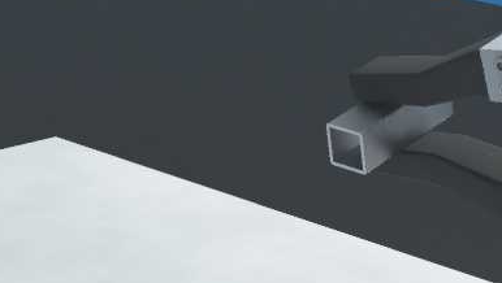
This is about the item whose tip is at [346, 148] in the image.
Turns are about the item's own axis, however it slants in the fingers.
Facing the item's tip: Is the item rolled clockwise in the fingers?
yes
